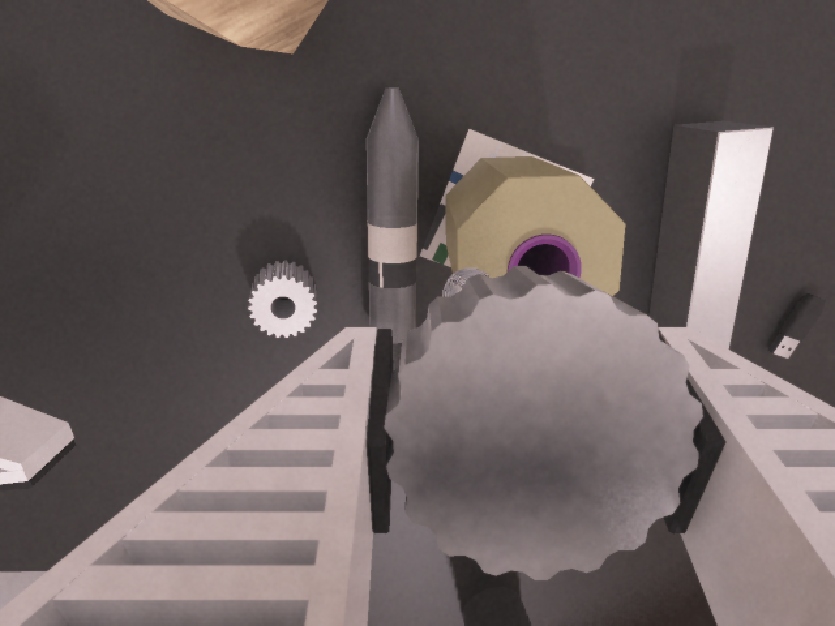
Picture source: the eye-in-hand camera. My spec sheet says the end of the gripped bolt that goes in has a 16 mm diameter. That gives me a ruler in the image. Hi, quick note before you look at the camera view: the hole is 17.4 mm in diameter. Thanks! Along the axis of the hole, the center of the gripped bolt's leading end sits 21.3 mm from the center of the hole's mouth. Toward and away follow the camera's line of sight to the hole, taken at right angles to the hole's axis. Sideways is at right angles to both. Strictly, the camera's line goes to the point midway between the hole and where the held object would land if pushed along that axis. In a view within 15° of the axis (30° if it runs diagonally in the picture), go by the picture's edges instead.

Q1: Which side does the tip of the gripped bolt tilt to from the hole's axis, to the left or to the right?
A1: left
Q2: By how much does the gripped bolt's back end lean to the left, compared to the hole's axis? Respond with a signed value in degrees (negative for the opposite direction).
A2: -4
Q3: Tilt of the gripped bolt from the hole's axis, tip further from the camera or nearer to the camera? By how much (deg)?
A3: further, 7 degrees
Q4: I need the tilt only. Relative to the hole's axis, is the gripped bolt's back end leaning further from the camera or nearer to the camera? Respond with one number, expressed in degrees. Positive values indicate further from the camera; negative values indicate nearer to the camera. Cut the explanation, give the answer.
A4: -7
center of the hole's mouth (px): (544,271)
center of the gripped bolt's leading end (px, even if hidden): (469,293)
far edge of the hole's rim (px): (556,293)
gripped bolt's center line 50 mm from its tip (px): (491,338)
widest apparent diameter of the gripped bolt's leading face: 50 px
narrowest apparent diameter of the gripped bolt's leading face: 48 px
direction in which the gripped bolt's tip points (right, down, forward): [0.00, -0.22, 0.98]
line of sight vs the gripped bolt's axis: 12 degrees
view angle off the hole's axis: 20 degrees
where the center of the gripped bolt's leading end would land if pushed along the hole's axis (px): (463,273)
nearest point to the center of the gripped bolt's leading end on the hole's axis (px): (560,291)
